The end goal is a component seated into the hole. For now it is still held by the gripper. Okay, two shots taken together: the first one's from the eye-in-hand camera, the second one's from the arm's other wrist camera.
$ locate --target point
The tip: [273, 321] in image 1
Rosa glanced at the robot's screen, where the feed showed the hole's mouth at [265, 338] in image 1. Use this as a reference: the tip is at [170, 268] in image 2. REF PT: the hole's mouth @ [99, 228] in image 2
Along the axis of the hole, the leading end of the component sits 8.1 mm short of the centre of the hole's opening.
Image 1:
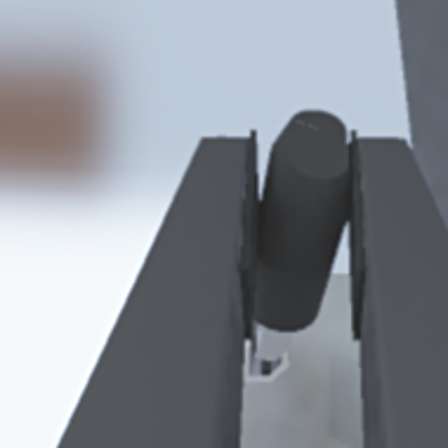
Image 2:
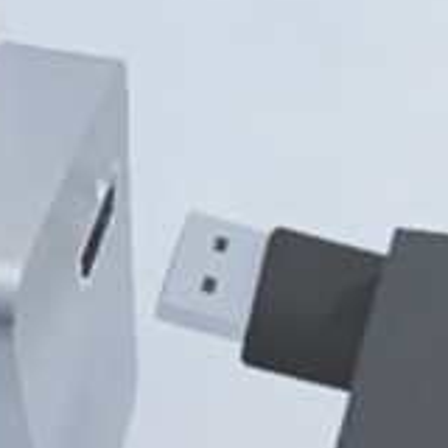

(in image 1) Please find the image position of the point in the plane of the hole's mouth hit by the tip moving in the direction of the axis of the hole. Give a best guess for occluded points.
[274, 352]
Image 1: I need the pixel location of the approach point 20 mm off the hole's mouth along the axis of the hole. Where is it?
[261, 256]
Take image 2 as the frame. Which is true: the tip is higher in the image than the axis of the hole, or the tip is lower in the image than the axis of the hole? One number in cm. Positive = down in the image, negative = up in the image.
+0.29
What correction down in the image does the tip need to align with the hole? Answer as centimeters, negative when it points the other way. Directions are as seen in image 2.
-0.29
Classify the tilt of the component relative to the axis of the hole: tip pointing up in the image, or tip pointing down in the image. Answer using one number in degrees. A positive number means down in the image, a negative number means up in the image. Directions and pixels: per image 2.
-8
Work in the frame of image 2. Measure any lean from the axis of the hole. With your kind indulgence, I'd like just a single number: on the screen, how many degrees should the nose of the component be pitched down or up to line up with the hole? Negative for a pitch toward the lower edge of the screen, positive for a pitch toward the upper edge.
-8°
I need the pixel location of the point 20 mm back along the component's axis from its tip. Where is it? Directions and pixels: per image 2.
[360, 320]
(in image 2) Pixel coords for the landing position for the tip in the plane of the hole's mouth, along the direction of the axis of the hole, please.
[93, 255]
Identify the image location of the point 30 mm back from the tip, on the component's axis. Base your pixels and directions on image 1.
[308, 184]
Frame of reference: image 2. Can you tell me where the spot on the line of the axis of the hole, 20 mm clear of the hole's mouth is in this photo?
[290, 257]
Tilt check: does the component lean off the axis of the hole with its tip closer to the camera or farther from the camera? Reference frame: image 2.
closer
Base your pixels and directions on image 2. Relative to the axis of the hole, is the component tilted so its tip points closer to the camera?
yes
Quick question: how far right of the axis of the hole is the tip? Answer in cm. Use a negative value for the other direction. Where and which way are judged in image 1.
+0.13
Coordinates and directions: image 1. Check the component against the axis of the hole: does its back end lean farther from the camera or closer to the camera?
closer
